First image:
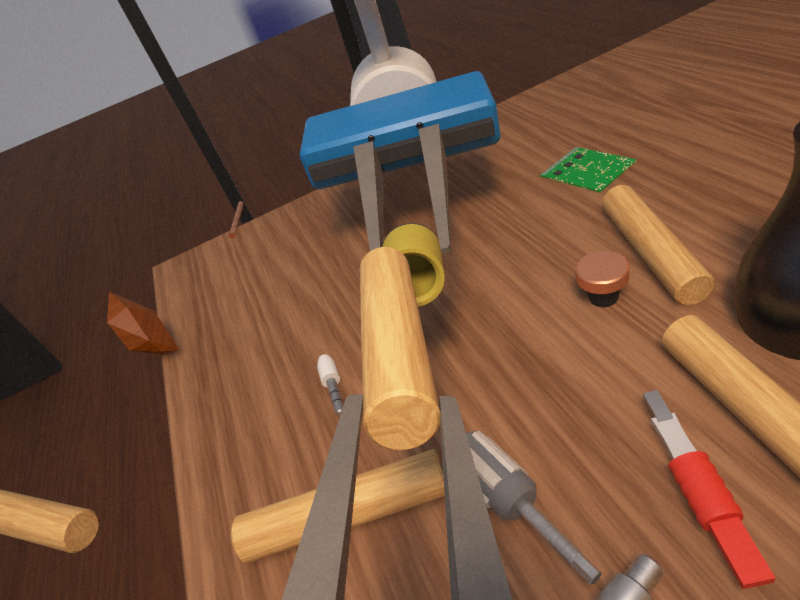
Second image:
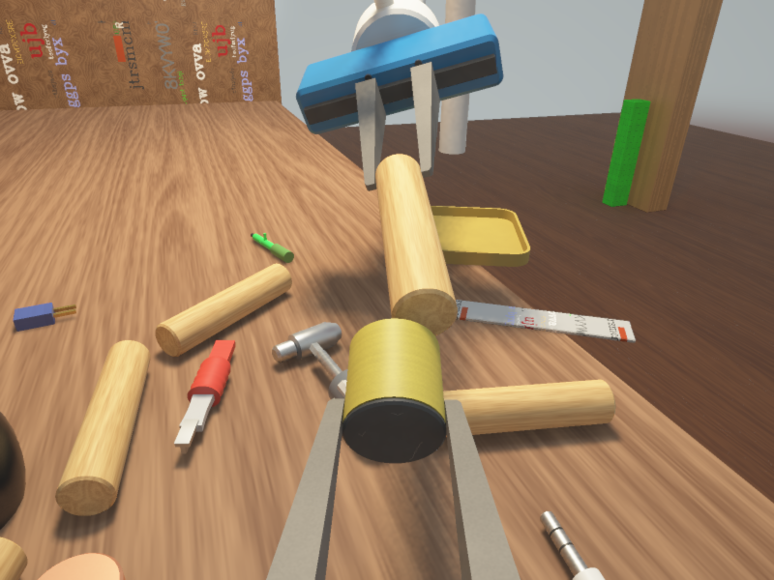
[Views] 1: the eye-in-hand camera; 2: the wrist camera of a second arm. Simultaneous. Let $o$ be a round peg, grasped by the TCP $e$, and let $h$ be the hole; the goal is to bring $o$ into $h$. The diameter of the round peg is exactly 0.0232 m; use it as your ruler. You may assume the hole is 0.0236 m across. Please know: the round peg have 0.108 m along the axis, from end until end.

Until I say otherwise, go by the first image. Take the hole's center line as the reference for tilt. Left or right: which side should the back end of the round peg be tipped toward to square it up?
Left
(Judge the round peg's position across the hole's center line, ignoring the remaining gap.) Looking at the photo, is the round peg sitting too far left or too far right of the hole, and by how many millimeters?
Too far left, 13 mm
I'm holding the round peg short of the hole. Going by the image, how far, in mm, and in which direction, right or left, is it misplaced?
13 mm, left
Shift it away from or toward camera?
Away
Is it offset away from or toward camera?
Toward
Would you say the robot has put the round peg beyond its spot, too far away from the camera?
No
